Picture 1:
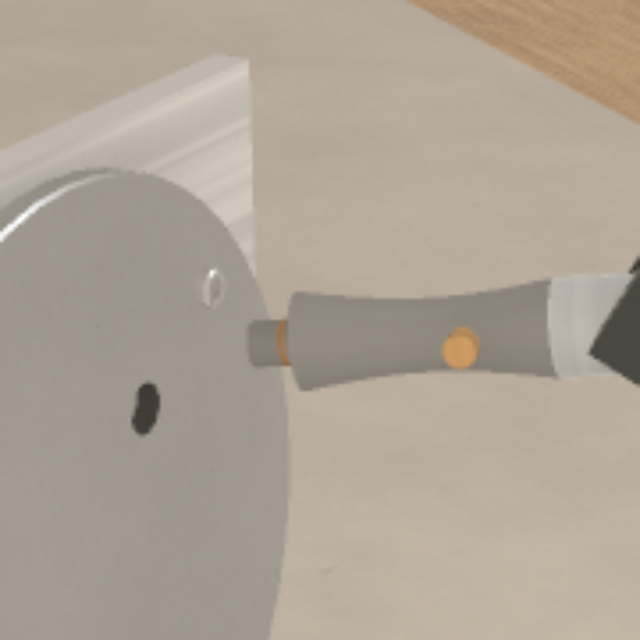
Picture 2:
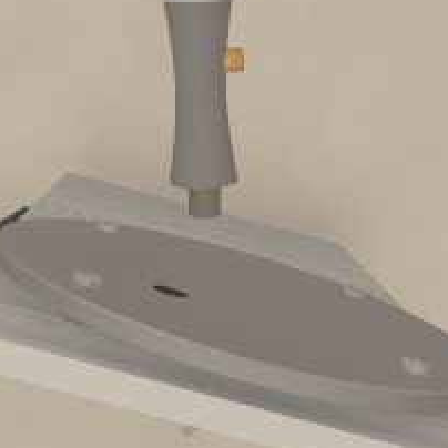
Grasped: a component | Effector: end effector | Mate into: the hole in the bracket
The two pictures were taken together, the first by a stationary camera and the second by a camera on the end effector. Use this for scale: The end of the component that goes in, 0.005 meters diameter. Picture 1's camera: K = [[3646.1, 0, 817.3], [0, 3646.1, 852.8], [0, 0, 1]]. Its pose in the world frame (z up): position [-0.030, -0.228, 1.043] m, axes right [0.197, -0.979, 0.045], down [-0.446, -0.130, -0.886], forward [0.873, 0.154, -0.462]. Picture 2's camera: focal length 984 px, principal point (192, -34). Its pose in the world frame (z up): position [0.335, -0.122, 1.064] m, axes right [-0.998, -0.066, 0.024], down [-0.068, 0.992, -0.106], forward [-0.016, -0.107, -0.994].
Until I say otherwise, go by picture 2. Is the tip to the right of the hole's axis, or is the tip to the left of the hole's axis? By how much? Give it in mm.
Right, 2.4 mm
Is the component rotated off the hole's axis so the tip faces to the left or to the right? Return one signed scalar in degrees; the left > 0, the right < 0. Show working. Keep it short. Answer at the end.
Tip at (204, 214)
30 mm back along its center line: (198, 23)
If it were straight, that would be at (252, 28)
The difference has a component of 53.1 px to the left
At about 6.34 px/mm, that's 53.1 / 6.34 = 8.4 mm
Its tail end leans asin(8.4 / 30) = 16° that way, so its tip points to the right
So: -16
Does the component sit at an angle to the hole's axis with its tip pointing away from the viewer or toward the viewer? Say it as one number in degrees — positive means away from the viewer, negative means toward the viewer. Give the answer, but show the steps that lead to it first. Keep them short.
If it were straight, the component would be seen about 83° from end-on
It's seen about 74° from end-on
Its tail end leans 83 - 74 = 9° toward the viewer, so its tip points away from the viewer
So: 9
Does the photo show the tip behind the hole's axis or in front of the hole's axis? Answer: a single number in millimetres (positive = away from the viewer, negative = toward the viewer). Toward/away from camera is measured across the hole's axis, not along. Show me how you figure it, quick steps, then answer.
Picture 2: tip at (204, 214), hole at (169, 291)
Picture 1: tip at (252, 344), hole at (145, 409)
Let g be the gap along the axis, d the offset away from picture 2's camera, and s the offset to the right in picture 2
s ≈ 2.4 mm
In picture 2 it looks 12.4 mm out along the axis: 0.98 g + 0.2 d = 12.4
In picture 1 it looks -9.1 mm across the axis (down is positive): 0.94 d + 0.35 s = -9.1
Solving: g = 14.8 mm, d = -10.6 mm
So: -10.6
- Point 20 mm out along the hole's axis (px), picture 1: (303, 440)
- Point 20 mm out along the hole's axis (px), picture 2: (200, 172)
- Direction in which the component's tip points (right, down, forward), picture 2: [0.03, 1.00, 0.03]
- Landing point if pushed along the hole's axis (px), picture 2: (180, 309)
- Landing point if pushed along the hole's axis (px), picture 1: (133, 321)
